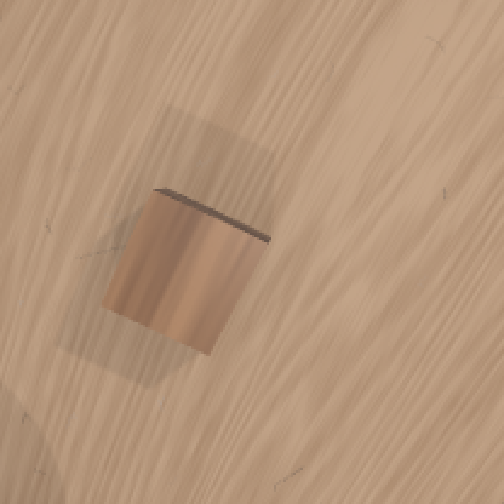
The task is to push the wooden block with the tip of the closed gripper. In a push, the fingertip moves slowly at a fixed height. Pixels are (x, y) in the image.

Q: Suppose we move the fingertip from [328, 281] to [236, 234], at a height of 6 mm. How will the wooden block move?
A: It slides, and turns counterclockwise by about 30° (seen from above).
